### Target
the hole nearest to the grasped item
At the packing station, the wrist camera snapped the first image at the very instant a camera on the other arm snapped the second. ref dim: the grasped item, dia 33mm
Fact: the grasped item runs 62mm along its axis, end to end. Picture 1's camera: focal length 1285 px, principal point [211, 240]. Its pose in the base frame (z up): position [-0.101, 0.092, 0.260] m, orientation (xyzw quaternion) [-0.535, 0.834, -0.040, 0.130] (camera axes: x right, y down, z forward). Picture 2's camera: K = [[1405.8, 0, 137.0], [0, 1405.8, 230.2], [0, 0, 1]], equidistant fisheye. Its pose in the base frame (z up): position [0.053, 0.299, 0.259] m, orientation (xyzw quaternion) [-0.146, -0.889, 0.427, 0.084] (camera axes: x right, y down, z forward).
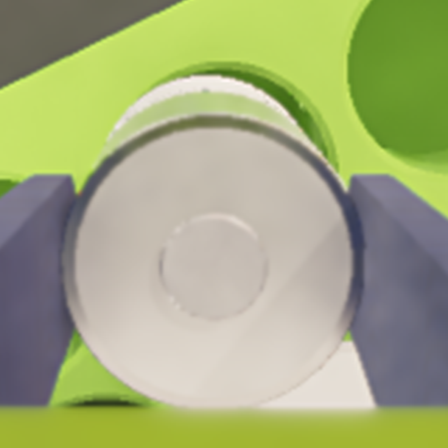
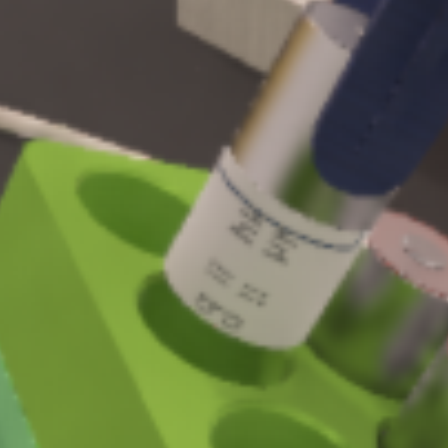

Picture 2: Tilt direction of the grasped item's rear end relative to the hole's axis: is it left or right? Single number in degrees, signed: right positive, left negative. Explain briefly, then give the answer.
Leading end at [236, 296]
30 mm back along its center line: [305, 178]
If it were straight, that would be at [302, 177]
The difference has a component of 2.4 px right
At about 5.12 px/mm, that's 2.4 / 5.12 = 0.5 mm
Its rear end leans asin(0.5 / 30) = 1° that way, so its leading end points left
=> 1
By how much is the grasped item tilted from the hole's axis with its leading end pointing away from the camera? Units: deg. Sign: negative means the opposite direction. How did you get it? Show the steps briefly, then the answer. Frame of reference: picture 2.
If it were straight, the grasped item would be seen about 62° from end-on
It's seen about 63° from end-on
Its rear end leans 63 - 62 = 1° away from the camera, so its leading end points toward the camera
=> -1
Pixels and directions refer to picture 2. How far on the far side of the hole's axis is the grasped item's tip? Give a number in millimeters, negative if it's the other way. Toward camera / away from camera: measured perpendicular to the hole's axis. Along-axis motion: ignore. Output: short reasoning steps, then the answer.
Leading end at [236, 296], hole at [216, 326]
Gap along the axis ≈ 9.9 mm
Pushed straight in, it lands at [215, 333]
Its miss has a component of 6.3 px toward the camera
Scale that way ≈ 2.35 px/mm
Offset = 6.3 / 2.35 = 2.7 mm
=> -2.7
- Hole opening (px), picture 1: [223, 177]
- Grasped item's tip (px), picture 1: [206, 183]
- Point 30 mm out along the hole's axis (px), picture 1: [225, 203]
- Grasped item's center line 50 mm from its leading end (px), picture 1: [211, 246]
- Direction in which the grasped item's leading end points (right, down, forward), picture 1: [-0.02, -0.19, 0.98]
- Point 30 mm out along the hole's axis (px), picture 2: [280, 212]
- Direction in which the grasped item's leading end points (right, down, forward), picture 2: [-0.42, 0.79, 0.44]
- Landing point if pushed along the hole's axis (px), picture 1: [206, 176]
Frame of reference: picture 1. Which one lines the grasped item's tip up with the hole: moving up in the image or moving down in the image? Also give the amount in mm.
Down, 0.2 mm
